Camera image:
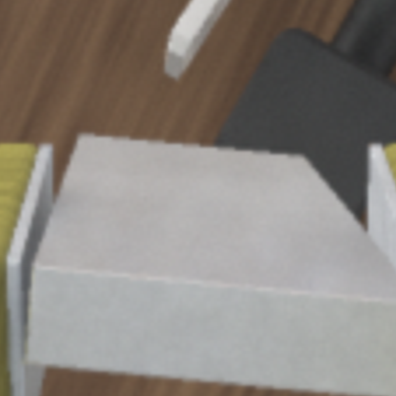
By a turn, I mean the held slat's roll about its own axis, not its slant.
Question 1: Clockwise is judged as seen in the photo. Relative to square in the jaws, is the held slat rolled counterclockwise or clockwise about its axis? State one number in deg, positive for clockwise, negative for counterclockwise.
+6
